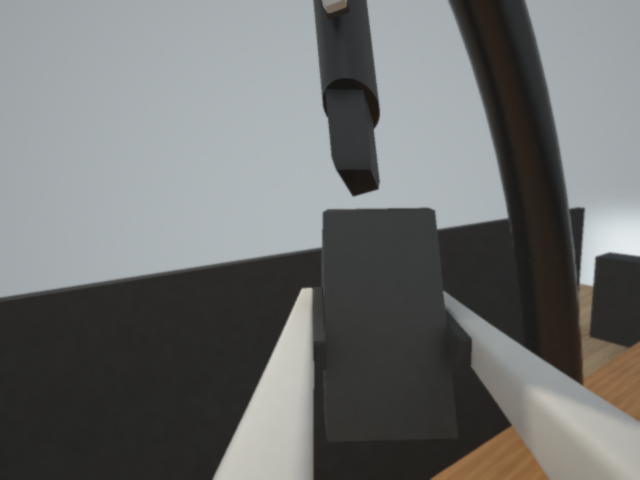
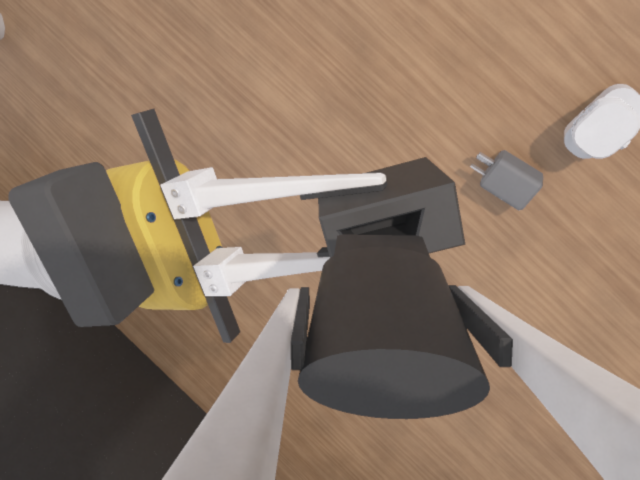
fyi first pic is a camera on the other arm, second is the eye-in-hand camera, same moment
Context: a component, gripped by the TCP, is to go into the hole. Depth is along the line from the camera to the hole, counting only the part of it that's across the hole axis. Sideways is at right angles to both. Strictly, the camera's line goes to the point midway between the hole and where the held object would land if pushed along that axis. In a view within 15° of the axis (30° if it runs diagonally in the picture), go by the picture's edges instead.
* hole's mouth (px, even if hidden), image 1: (368, 235)
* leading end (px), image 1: (359, 182)
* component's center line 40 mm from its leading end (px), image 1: (345, 46)
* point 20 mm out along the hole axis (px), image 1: (365, 165)
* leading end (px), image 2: (378, 246)
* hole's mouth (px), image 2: (384, 234)
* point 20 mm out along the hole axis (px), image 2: (392, 257)
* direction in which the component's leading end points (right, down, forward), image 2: [0.08, -0.31, 0.95]
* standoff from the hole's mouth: 13 mm
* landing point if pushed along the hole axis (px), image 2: (374, 232)
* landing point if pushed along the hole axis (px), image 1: (362, 231)
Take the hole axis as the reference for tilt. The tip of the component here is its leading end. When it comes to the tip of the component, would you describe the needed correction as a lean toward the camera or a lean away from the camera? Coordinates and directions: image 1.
Toward
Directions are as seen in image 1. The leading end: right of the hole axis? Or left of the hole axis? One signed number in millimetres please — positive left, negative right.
2
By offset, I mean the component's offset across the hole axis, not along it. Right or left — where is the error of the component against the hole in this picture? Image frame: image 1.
Left
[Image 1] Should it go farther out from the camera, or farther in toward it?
Farther out from the camera, 3 mm.
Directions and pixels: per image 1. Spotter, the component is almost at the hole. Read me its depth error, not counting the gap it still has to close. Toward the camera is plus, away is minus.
+3 mm
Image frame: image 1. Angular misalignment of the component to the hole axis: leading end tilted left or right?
right
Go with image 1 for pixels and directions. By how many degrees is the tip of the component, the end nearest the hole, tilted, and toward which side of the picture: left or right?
3° to the right
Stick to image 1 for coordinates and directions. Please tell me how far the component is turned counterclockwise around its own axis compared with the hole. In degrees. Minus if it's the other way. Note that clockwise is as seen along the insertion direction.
-14
